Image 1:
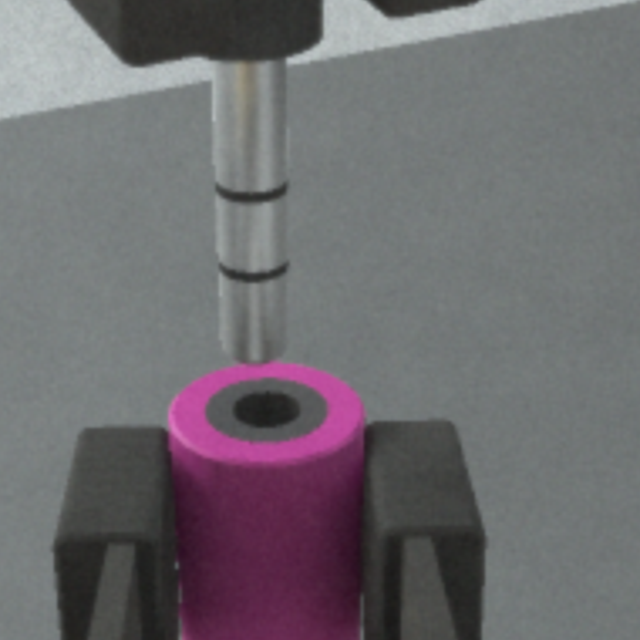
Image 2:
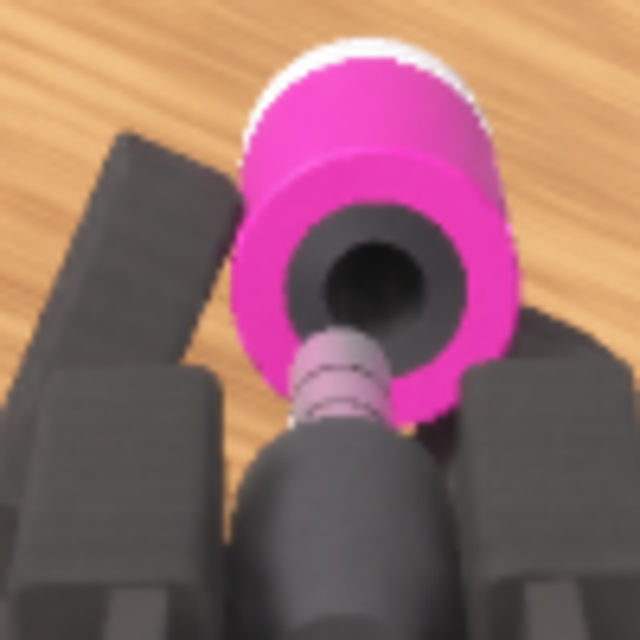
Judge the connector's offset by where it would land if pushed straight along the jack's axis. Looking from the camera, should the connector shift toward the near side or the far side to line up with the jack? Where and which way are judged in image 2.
Near side
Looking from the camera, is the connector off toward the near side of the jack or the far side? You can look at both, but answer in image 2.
Far side
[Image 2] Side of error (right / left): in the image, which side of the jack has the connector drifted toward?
Left
